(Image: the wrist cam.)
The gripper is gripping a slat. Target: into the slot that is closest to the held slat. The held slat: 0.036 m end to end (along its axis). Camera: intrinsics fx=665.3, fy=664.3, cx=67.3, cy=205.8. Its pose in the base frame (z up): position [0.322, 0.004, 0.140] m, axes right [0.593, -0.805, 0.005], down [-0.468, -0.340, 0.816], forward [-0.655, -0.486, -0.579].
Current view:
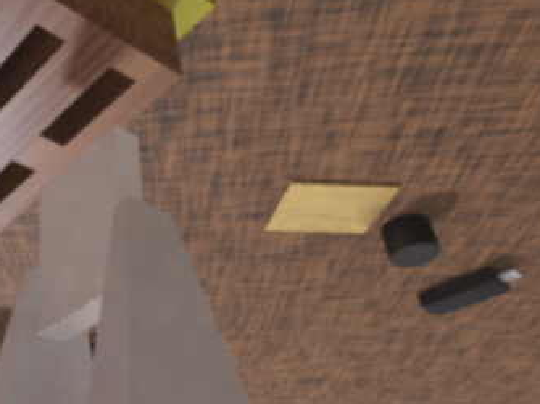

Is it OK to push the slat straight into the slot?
Yes. It's lined up and straight, so push it straight in.

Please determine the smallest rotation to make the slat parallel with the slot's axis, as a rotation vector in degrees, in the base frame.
[0, 0, 0]

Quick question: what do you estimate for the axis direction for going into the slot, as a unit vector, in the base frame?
[0.00, 0.00, -1.00]
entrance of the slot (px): (85, 109)
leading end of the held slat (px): (86, 162)
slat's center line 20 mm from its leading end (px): (89, 241)
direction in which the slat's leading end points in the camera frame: [-0.01, -0.82, 0.58]
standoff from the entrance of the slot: 15.6 mm
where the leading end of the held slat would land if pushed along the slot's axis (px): (85, 109)
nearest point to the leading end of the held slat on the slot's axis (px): (86, 162)
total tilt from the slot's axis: 0.0°
